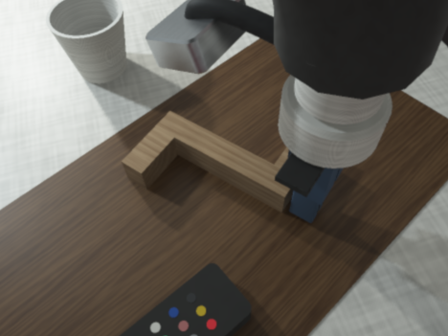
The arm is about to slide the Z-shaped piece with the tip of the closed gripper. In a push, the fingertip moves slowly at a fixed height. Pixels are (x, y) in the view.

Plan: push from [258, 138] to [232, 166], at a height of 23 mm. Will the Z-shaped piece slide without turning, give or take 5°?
No.
